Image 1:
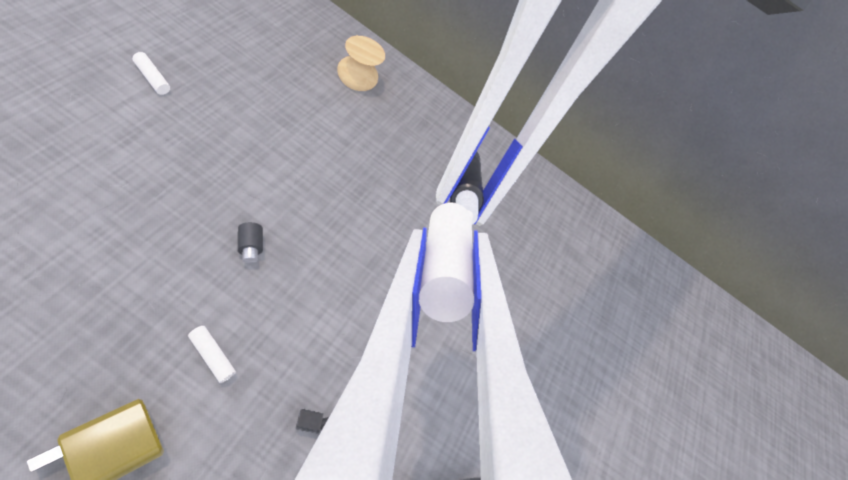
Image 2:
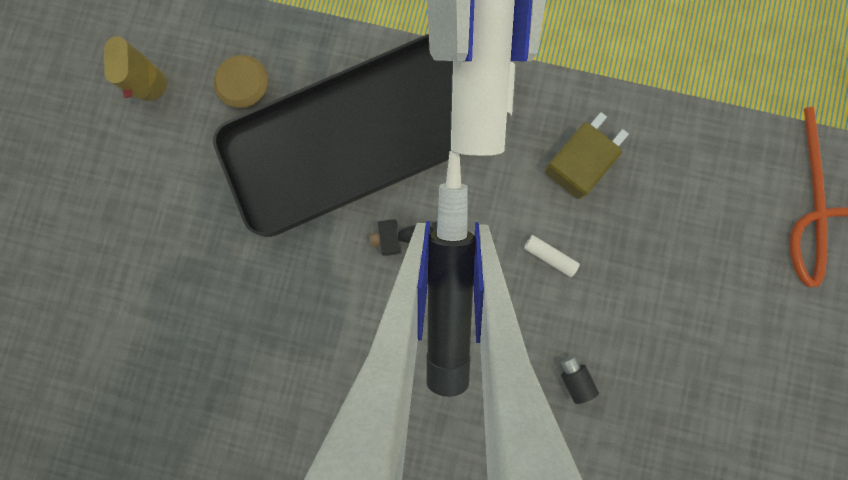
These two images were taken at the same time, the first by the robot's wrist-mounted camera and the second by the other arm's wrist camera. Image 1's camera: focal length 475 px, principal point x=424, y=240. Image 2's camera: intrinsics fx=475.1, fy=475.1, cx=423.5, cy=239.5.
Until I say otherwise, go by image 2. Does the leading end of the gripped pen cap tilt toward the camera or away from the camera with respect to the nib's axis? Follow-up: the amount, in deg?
0 deg
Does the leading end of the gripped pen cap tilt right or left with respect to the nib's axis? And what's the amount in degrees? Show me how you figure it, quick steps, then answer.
Leading end at x=477, y=150
30 mm back along its center line: x=483, y=14
If it were straight, that would be at x=483, y=14
The difference has a component of 0.0 px right
At about 4.58 px/mm, that's 0.0 / 4.58 = 0.0 mm
Its tail end leans asin(0.0 / 30) = 0° that way
Answer: 0 deg
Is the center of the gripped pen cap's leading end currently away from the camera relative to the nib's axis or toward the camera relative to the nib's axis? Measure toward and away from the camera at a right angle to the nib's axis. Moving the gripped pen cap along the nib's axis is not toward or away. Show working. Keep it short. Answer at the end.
Image 2: leading end at x=477, y=150, nib at x=454, y=151
Image 1: leading end at x=450, y=221, nib at x=467, y=227
Let g be the gap along the axis, d the offset away from image 2's camera, and s the offset to the right in image 2
s ≈ 5.5 mm
In image 2 it looks 0.3 mm out along the axis: 0.98 g + 0.19 d = 0.3
In image 1 it looks -1.9 mm out along the axis: 0.43 g + 0.76 d - 0.48 s = -1.9
Solving: g = 0.1 mm, d = 0.9 mm
Answer: Away
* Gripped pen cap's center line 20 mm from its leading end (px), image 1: x=449, y=252
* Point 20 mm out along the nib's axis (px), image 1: x=467, y=258
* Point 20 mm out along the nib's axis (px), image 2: x=457, y=63
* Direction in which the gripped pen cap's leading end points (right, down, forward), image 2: [-0.01, 0.93, 0.37]
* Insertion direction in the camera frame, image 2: [-0.01, 0.93, 0.37]
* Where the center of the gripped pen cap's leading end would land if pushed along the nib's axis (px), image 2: x=477, y=151
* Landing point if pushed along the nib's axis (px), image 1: x=450, y=221
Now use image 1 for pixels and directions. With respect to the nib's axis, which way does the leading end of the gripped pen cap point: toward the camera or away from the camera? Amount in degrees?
0 deg
